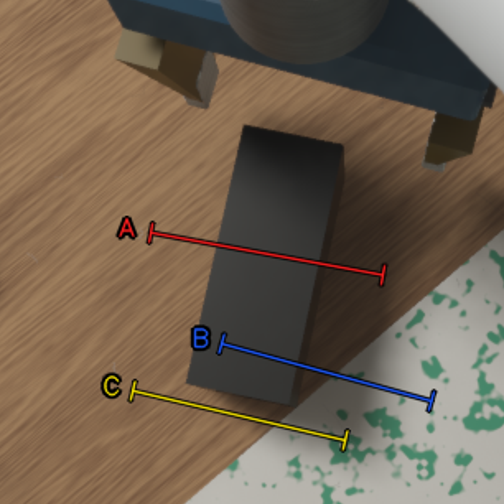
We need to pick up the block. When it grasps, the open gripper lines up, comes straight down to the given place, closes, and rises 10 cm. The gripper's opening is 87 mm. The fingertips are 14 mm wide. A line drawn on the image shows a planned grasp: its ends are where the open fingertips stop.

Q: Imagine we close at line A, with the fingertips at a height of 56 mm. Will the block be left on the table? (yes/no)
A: yes
